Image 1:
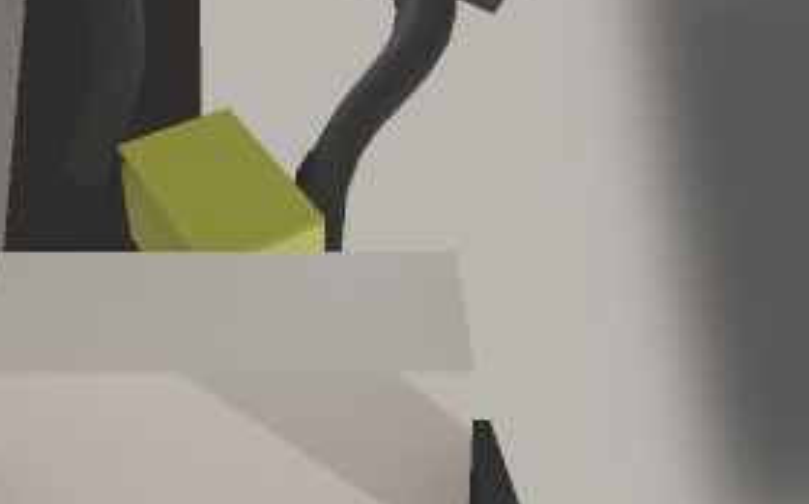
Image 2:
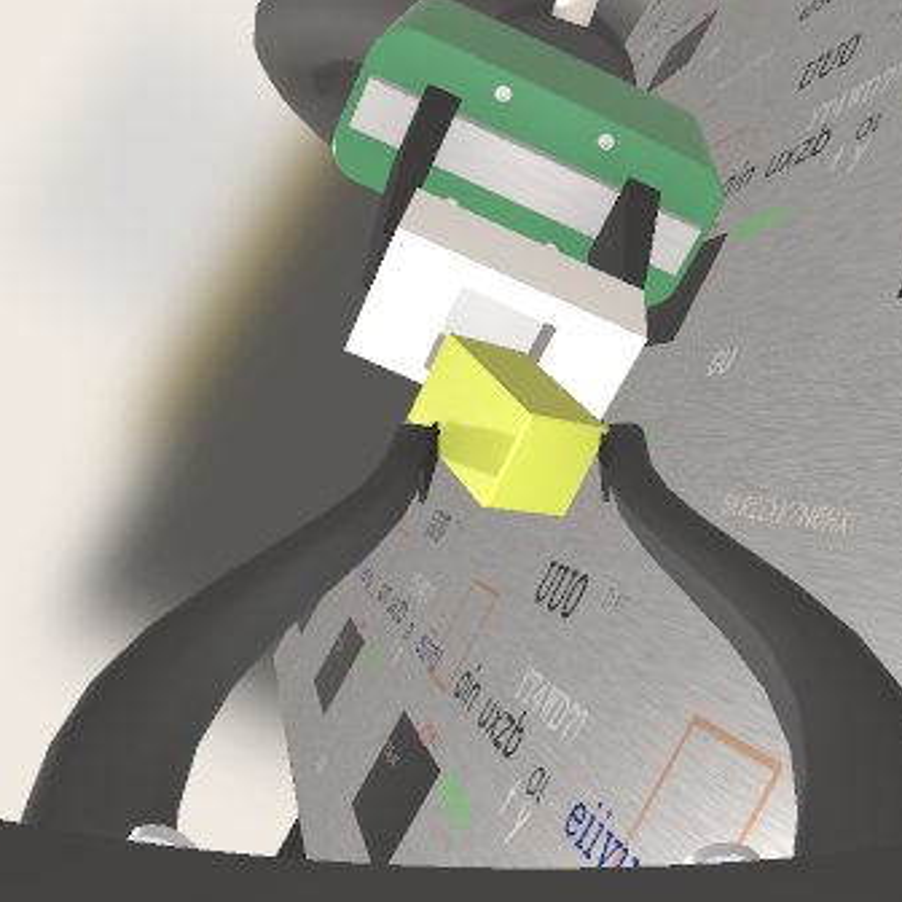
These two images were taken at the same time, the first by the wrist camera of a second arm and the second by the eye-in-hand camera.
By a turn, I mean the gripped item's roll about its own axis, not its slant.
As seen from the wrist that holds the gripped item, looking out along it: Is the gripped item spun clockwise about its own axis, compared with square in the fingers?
yes

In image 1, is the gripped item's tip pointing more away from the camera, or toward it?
toward
